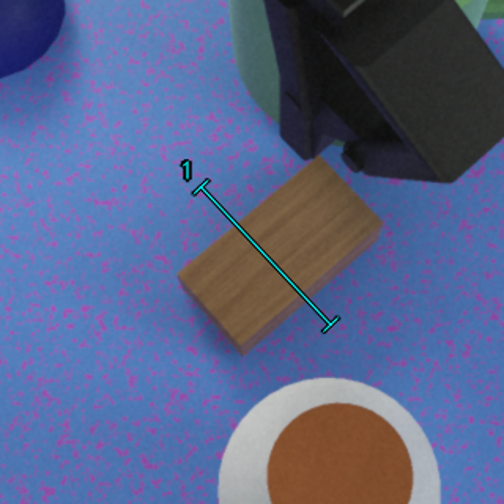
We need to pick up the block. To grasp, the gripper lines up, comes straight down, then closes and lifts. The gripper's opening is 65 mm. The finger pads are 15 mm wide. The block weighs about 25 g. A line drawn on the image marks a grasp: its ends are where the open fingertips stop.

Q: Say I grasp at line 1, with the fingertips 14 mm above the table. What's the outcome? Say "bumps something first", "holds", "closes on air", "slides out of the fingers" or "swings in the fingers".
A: holds
